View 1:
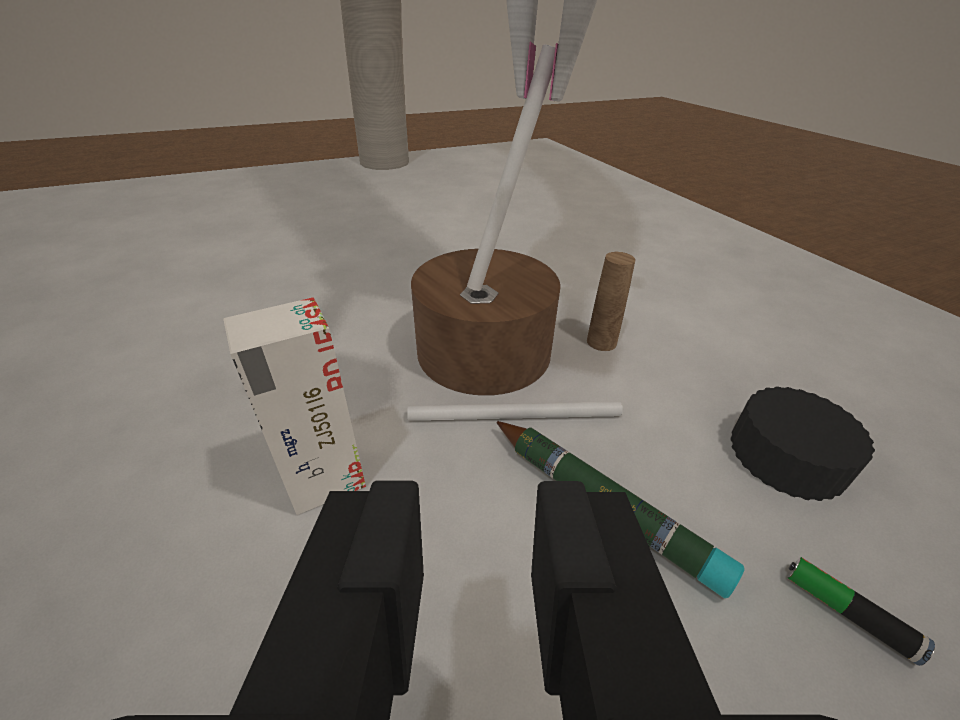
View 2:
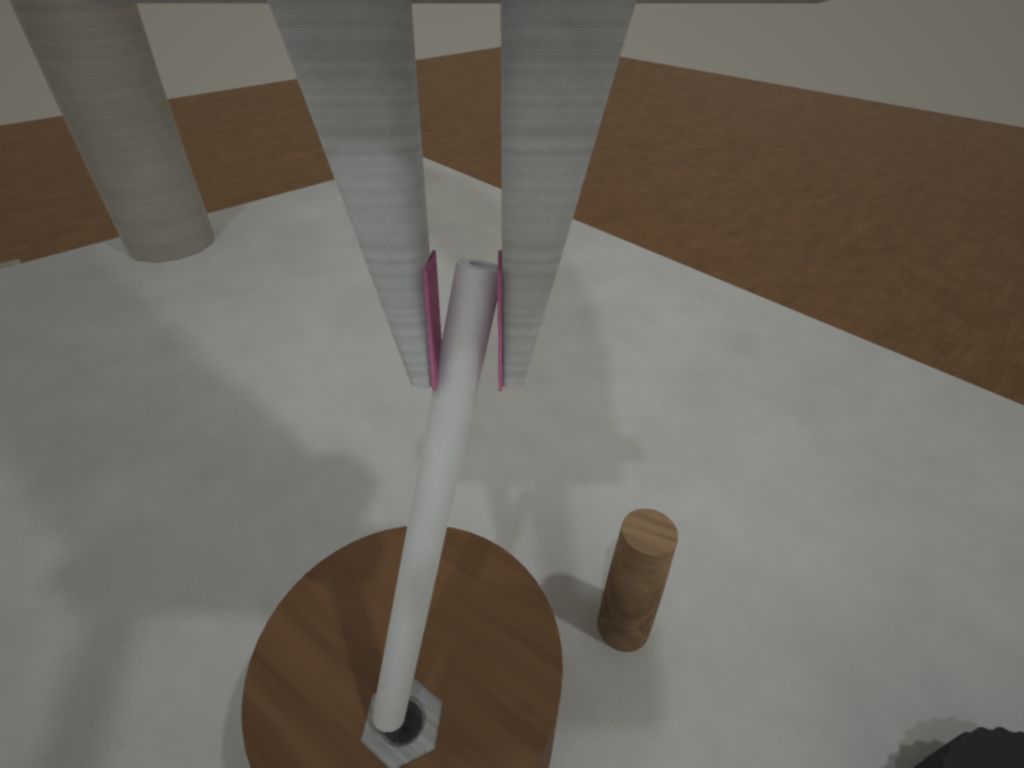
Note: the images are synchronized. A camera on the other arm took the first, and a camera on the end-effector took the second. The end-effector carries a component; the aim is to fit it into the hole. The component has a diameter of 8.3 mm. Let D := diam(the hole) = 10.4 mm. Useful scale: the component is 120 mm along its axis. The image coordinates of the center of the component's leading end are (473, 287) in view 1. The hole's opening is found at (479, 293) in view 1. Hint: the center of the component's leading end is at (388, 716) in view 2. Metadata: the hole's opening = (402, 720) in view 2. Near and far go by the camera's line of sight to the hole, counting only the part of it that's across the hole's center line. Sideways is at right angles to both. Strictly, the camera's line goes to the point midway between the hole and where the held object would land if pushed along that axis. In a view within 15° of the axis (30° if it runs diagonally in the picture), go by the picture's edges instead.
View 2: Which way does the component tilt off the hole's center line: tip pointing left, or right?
left

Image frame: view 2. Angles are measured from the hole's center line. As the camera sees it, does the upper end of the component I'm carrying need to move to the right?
No

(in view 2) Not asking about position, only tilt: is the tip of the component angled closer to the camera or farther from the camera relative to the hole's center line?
closer

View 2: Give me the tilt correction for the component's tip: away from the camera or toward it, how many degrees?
Away from the camera, 8°
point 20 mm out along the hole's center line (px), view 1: (479, 261)
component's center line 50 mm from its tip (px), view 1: (502, 200)
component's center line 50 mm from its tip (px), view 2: (418, 571)
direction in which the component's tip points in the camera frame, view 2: [-0.22, 0.89, 0.40]
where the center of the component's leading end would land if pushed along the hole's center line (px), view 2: (390, 720)
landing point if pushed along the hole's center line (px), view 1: (473, 292)

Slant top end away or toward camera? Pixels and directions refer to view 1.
toward

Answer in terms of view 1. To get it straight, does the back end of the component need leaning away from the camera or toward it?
Toward the camera
